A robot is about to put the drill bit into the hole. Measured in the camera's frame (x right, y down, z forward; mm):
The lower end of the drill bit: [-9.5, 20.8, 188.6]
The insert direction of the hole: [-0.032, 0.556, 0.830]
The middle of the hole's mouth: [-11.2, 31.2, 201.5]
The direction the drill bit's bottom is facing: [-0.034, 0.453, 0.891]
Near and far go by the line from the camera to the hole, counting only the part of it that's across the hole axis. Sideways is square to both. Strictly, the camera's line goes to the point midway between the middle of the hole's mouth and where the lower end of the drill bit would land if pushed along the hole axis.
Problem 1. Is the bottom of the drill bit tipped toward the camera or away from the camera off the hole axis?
Away

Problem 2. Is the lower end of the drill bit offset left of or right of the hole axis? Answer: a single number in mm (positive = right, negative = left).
+1.3

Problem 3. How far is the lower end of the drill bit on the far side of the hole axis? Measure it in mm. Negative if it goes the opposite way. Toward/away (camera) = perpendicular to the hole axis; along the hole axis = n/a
+1.4
